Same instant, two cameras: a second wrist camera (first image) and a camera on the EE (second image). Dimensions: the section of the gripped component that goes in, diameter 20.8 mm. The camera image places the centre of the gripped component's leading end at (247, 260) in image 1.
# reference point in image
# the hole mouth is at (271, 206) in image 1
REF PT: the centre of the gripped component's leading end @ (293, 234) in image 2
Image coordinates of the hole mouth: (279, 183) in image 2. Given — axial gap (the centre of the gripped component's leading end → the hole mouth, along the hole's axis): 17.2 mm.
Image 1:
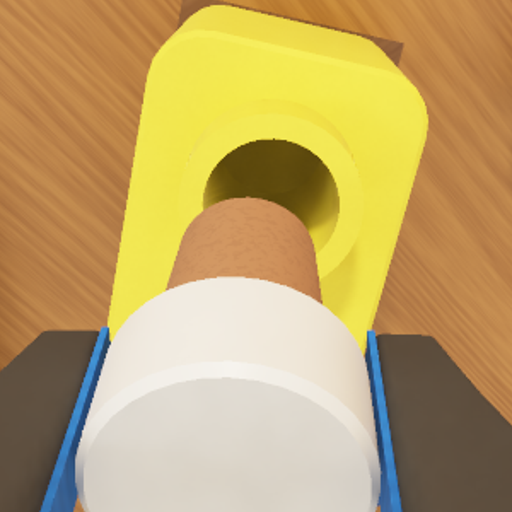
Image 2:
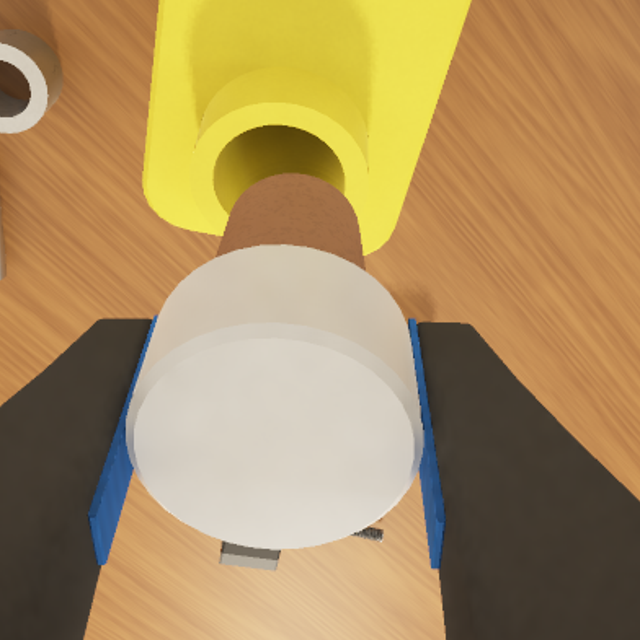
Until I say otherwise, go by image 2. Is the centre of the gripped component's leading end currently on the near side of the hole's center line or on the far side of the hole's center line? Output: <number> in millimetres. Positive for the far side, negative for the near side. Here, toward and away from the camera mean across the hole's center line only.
-2.9
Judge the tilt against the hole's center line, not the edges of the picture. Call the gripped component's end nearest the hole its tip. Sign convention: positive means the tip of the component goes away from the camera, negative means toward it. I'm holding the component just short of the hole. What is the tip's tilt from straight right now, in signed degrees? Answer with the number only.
9
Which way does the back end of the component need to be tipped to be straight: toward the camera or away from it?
The back end needs to be tipped away from the camera.
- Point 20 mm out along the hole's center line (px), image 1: (270, 249)
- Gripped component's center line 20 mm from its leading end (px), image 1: (240, 340)
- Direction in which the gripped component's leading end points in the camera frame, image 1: [0.01, -0.52, 0.85]
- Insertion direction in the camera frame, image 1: [-0.01, -0.39, 0.92]
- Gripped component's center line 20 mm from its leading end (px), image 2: (286, 309)
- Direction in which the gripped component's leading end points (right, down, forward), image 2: [0.01, -0.52, 0.85]
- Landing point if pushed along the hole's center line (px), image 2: (299, 170)
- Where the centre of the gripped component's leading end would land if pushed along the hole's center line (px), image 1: (250, 222)
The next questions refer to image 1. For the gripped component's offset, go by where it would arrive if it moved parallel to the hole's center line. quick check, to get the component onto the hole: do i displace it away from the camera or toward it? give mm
toward the camera, 2.6 mm
